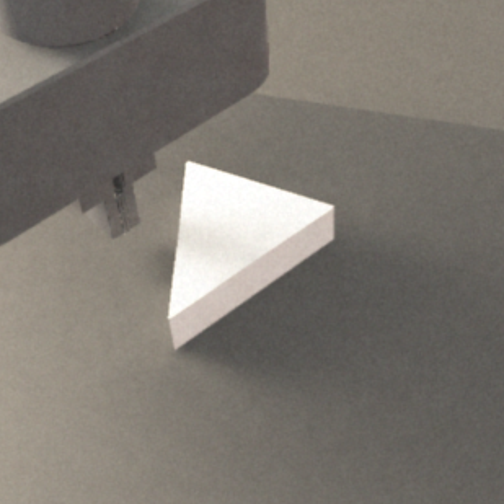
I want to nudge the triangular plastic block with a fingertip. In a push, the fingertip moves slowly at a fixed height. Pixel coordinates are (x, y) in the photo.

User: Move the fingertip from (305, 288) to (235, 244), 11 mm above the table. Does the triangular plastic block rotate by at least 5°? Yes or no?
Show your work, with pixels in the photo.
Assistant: In the photo, it goes mostly left.
The center of mass is at (233, 241).
The push's line passes through the center of mass.
Pushing left, through the center of mass, slides it with almost no turn.
Answer: No
